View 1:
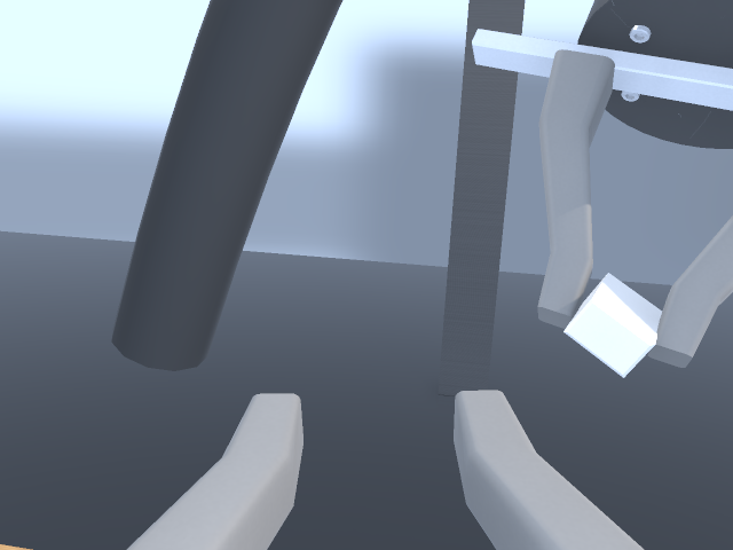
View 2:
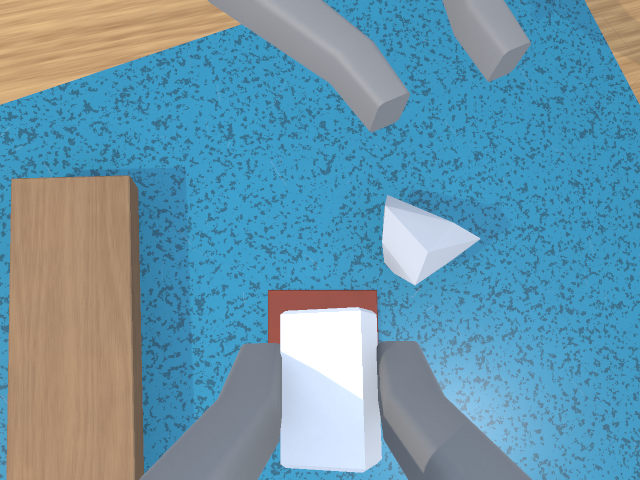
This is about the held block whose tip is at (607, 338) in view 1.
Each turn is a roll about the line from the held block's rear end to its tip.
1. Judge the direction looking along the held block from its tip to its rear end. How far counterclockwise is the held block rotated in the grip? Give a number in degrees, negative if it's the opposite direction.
-21
